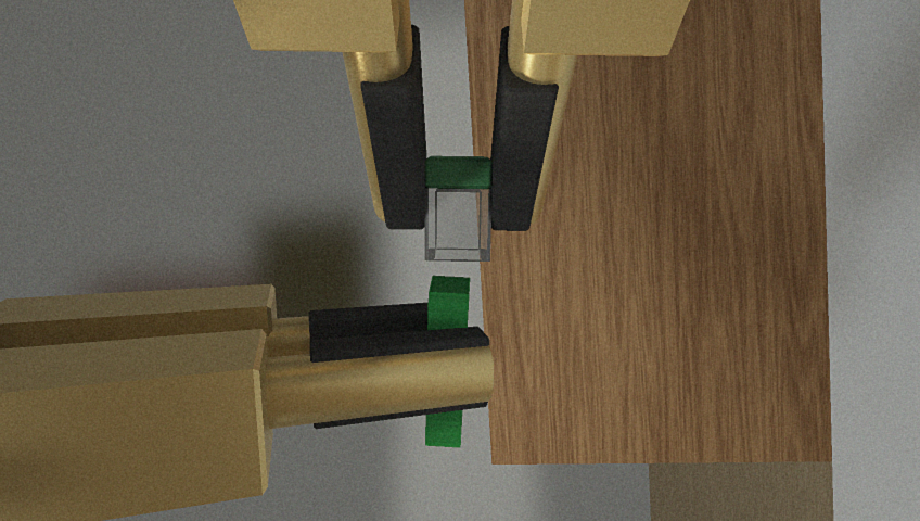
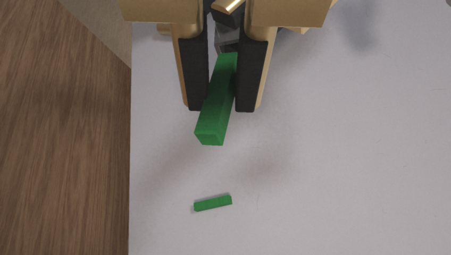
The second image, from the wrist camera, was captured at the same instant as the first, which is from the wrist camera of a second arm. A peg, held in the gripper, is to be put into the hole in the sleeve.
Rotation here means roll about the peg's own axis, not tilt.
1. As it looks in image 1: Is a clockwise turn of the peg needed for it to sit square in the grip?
no
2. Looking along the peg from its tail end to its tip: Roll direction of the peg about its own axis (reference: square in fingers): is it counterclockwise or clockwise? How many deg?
counterclockwise, 19°
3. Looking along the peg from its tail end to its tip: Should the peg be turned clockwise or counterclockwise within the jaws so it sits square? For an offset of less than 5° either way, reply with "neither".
clockwise
